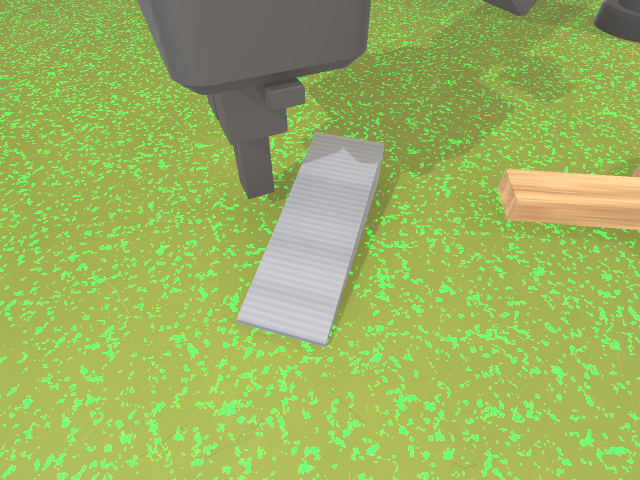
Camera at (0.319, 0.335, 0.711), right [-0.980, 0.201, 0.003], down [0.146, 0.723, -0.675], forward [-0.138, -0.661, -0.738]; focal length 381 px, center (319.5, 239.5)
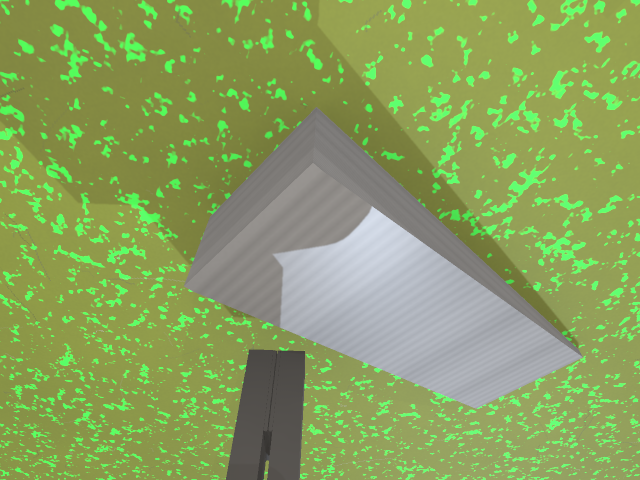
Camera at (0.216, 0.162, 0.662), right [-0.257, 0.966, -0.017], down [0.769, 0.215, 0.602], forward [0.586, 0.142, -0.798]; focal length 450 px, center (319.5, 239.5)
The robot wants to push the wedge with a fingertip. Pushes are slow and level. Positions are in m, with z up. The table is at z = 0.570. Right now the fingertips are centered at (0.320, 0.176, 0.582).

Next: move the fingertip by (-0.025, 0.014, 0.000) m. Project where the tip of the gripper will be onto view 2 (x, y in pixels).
(353, 315)

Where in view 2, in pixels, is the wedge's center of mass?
(382, 284)

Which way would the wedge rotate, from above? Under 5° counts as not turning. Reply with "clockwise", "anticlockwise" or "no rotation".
no rotation
